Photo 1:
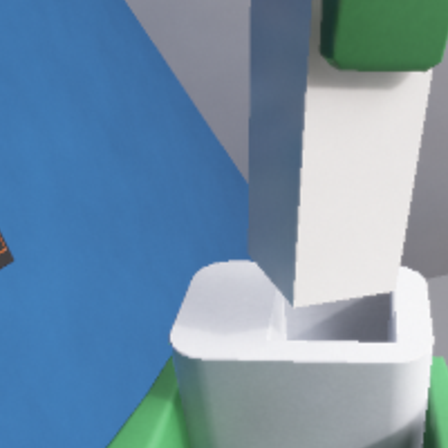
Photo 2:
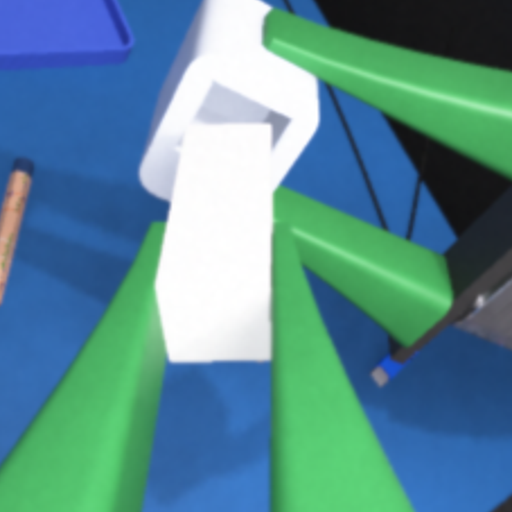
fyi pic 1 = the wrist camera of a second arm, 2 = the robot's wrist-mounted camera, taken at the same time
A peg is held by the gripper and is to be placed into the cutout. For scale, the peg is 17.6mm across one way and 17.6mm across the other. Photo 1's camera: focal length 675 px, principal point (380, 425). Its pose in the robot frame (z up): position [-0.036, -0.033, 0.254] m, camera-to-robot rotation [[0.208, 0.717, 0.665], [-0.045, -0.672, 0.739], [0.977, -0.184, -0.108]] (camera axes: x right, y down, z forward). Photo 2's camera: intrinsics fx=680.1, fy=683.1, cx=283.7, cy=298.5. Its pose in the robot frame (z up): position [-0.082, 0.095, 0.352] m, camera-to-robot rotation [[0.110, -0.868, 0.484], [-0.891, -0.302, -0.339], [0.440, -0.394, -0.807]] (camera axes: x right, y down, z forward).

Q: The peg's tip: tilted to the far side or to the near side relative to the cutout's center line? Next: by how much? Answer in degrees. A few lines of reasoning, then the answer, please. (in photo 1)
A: If it were straight, the peg would be seen about 62° from end-on
It's seen about 63° from end-on
Its tail end leans 63 - 62 = 1° to the far side, so its tip points to the near side
=> Near side, 1°

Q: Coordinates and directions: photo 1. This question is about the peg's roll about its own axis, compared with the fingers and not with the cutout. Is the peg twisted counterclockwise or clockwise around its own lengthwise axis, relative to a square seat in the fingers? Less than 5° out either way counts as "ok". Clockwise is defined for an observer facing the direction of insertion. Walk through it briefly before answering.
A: Across its tip, its midline runs from (269, 279) to (368, 265)
Square in the fingers, that would run from (268, 278) to (368, 265)
So it's rolled about 1° counterclockwise
=> ok

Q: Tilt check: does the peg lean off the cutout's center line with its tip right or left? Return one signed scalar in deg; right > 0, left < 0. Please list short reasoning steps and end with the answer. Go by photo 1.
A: Tip at (320, 272)
20 mm back along its center line: (331, 143)
If it were straight, that would be at (317, 143)
The difference has a component of 14.6 px right
At about 7.14 px/mm, that's 14.6 / 7.14 = 2.0 mm
Its tail end leans asin(2.0 / 20) = 6° that way, so its tip points left
=> -6

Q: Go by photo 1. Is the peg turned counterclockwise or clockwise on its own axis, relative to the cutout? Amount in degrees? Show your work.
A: Across its tip, its midline runs from (269, 279) to (368, 265)
Matched to the cutout, that would run from (265, 265) to (375, 278)
So it's rolled about 30° counterclockwise
=> Counterclockwise, 30°

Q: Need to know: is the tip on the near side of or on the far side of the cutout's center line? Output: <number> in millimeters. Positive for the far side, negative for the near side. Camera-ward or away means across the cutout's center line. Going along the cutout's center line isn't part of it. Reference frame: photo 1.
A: -0.7

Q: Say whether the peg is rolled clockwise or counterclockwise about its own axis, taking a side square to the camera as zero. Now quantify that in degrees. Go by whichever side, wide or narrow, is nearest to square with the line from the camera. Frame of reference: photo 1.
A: Counterclockwise, 29°

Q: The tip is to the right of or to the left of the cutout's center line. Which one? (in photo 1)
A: Left

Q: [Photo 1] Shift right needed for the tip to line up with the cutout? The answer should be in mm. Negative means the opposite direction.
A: 2.1
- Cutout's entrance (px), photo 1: (334, 307)
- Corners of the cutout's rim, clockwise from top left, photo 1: (282, 277), (391, 279), (393, 340), (269, 338)
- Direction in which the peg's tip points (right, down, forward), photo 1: [-0.13, 0.76, 0.63]
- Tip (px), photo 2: (231, 161)
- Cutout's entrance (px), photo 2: (234, 134)
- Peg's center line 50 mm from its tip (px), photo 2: (217, 318)
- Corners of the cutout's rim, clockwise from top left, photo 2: (212, 81), (292, 120), (253, 181), (177, 148)
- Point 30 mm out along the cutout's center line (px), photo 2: (224, 224)
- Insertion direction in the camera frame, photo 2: [0.02, -0.74, 0.67]
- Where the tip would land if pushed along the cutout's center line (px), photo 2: (233, 143)
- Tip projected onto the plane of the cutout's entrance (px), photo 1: (321, 309)
